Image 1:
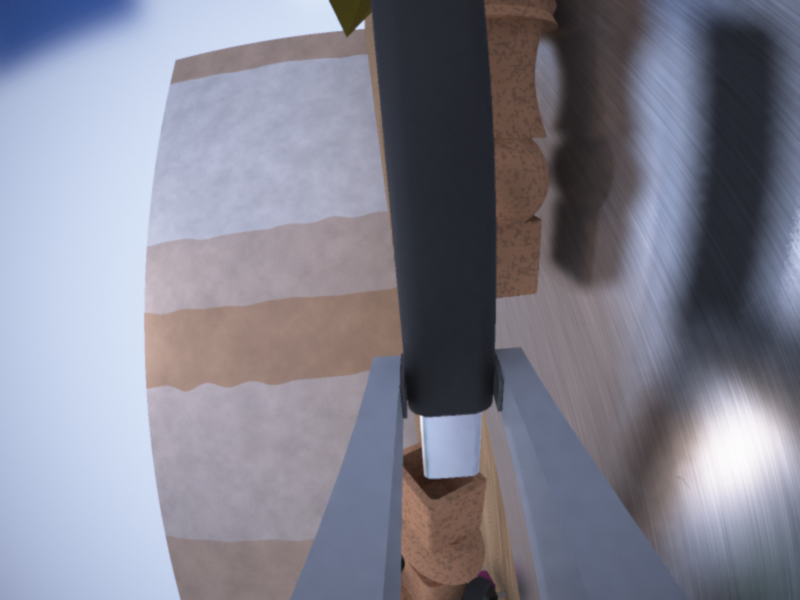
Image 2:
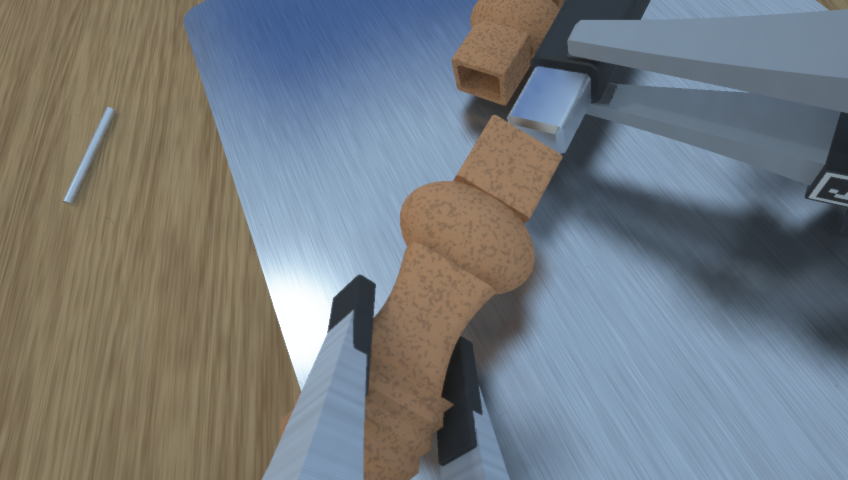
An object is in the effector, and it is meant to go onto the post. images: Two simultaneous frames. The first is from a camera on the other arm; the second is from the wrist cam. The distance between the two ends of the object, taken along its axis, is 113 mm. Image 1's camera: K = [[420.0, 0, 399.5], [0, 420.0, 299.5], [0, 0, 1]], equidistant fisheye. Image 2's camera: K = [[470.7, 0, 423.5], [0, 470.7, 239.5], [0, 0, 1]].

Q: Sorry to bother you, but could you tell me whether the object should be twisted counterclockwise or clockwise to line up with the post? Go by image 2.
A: Counterclockwise

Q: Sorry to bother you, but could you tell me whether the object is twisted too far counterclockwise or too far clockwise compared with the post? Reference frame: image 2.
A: Clockwise

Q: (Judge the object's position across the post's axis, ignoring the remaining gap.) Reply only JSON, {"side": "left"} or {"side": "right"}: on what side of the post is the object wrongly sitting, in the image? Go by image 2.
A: {"side": "left"}

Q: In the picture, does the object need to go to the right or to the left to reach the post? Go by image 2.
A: It needs to go to the right.

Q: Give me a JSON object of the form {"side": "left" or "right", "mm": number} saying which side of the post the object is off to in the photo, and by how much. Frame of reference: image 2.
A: {"side": "left", "mm": 3}

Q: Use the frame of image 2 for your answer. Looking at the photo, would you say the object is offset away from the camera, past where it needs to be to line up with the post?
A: No

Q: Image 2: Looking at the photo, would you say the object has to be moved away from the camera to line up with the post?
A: Yes

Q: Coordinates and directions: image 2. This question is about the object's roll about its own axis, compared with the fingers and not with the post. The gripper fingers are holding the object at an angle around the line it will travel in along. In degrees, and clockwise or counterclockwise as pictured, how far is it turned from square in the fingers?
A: 25 degrees, counterclockwise

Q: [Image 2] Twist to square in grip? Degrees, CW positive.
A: +25°
